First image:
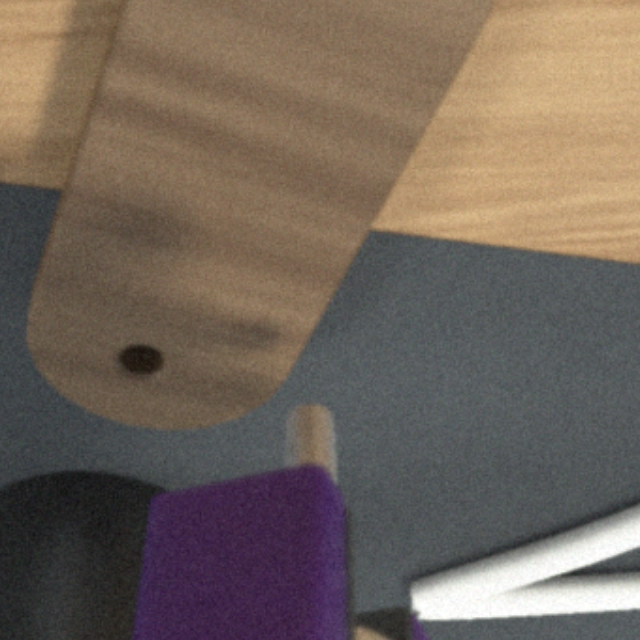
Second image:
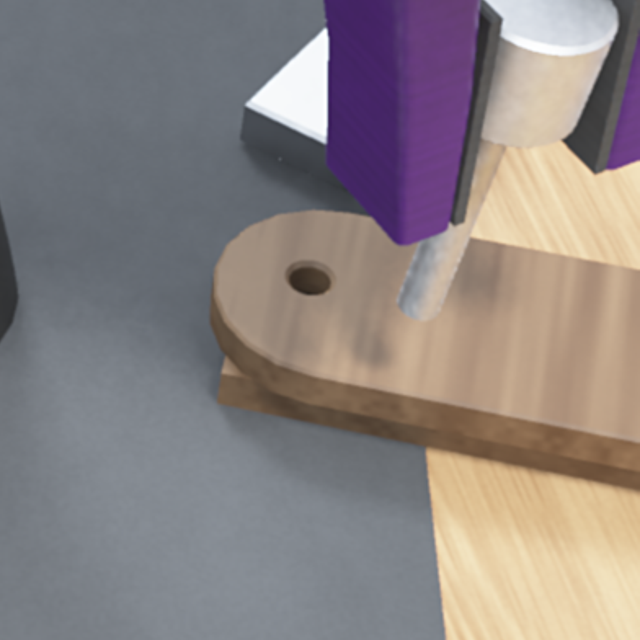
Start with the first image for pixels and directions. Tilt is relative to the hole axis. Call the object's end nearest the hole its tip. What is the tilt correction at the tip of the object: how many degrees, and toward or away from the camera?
7° toward the camera
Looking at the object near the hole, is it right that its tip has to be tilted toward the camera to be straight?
Yes
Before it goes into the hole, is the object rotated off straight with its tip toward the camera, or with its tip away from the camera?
It's rotated with its tip away from the camera.
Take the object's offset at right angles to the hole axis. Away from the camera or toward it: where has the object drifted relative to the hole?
Toward it
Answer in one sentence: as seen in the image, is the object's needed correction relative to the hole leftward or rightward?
Its needed correction is leftward.
